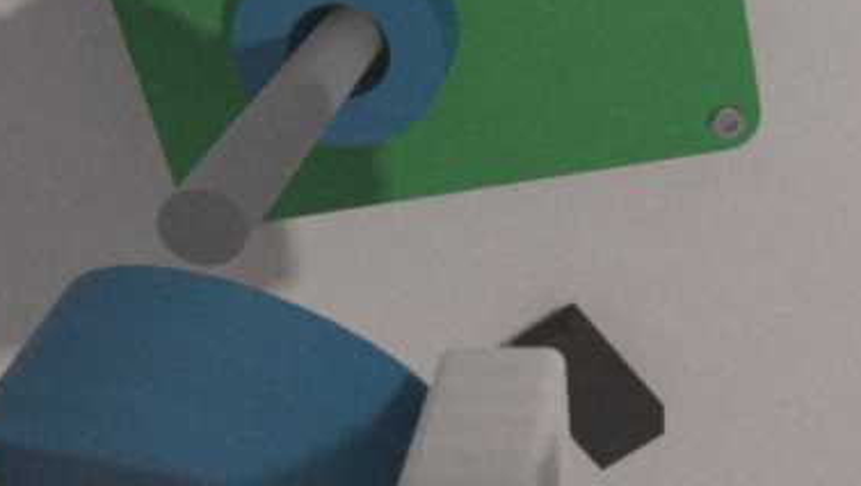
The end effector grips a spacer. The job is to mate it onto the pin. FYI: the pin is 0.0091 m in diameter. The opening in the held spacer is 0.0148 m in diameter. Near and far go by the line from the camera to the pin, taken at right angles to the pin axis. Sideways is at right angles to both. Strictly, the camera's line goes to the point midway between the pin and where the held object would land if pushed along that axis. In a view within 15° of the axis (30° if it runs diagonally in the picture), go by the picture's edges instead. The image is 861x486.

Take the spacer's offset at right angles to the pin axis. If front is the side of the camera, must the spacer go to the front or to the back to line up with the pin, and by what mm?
To the back, 18.1 mm.
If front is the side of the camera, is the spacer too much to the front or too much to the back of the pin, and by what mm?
Too much to the front, 18.1 mm.
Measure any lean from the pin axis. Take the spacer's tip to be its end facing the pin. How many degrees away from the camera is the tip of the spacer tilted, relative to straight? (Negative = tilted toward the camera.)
-29°
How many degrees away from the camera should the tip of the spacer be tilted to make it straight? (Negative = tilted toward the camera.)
29°
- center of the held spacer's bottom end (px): (268, 381)
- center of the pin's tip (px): (201, 228)
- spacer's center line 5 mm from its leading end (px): (230, 450)
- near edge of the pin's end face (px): (222, 195)
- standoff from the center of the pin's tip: 33.8 mm
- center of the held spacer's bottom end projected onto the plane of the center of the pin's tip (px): (389, 155)
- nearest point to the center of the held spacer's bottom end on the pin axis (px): (8, 477)
